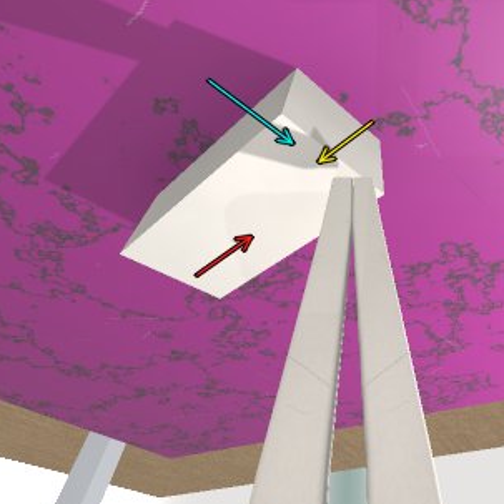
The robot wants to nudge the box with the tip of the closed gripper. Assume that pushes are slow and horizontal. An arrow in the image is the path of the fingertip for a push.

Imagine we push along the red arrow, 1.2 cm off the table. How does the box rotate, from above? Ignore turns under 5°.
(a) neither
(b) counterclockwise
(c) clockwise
b

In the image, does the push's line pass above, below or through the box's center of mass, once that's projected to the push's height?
Below it

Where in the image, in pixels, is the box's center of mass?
[254, 195]

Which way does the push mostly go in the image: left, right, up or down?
right

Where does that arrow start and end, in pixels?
From [196, 275] to [251, 236]
